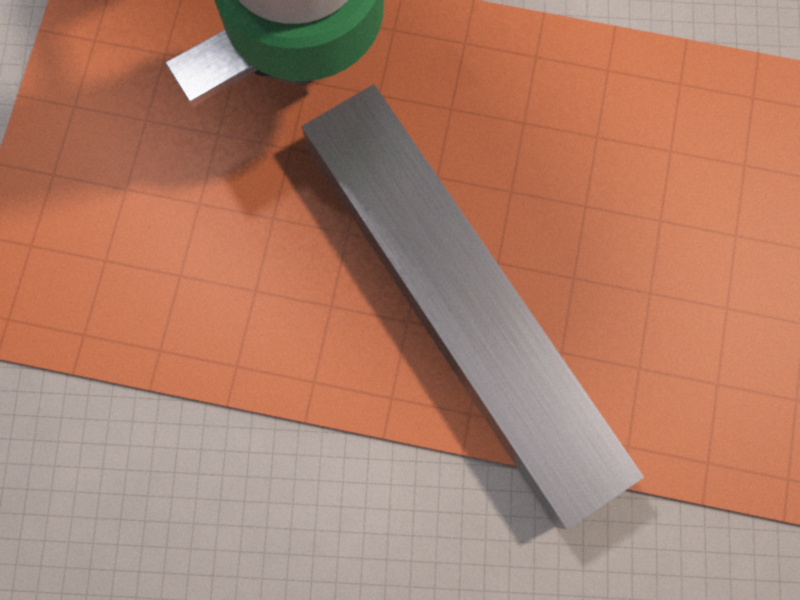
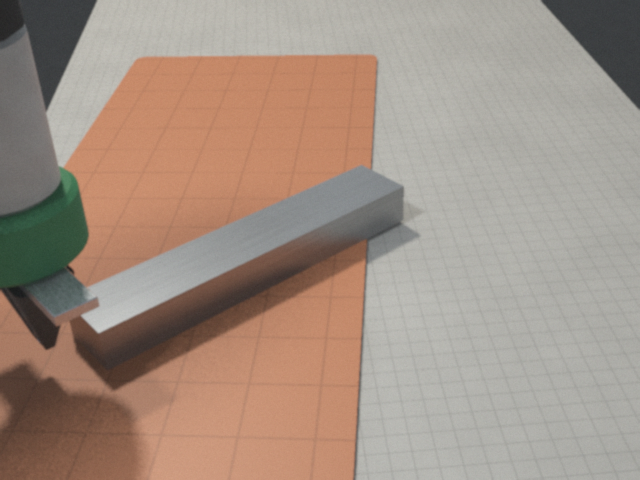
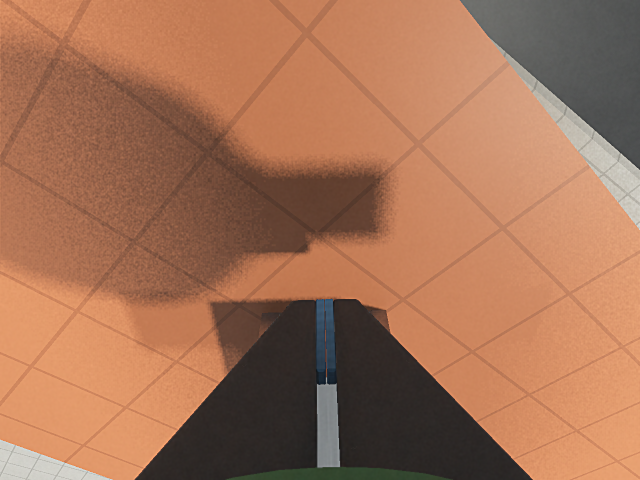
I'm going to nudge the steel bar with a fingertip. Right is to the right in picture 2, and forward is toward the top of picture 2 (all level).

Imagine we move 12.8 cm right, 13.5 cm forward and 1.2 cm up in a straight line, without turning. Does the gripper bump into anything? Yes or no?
Yes
